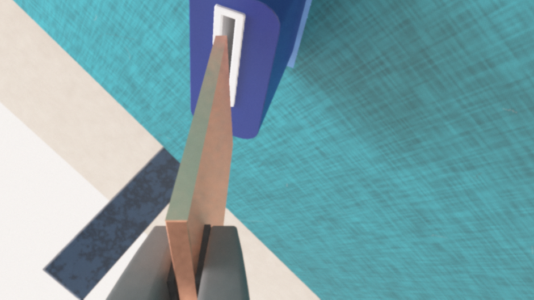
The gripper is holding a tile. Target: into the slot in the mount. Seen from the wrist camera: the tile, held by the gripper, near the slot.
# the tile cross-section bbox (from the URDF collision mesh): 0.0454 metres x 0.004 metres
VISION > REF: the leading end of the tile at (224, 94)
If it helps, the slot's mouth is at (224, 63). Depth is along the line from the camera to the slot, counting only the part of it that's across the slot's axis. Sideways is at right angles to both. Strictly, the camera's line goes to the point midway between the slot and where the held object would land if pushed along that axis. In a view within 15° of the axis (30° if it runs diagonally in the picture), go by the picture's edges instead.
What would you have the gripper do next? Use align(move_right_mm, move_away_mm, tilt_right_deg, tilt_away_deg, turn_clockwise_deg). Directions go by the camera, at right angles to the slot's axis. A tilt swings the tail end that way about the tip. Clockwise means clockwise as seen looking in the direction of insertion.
align(-5.5, 3.9, -8, 26, 12)
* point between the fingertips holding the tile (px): (197, 242)
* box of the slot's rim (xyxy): [216, 16, 234, 100]
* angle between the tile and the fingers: 0°
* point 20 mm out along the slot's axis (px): (205, 99)
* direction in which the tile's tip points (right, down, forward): [0.00, -0.57, 0.82]
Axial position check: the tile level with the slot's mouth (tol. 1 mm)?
no
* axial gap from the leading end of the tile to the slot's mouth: 16.6 mm
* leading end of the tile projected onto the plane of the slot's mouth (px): (240, 64)
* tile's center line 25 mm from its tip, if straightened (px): (198, 146)
